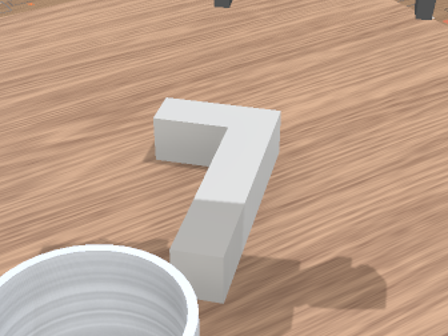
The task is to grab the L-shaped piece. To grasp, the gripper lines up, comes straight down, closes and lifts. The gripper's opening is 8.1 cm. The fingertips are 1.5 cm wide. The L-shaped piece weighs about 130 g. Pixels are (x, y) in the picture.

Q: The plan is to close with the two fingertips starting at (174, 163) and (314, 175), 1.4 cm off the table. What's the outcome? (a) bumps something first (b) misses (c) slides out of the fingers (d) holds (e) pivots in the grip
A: d
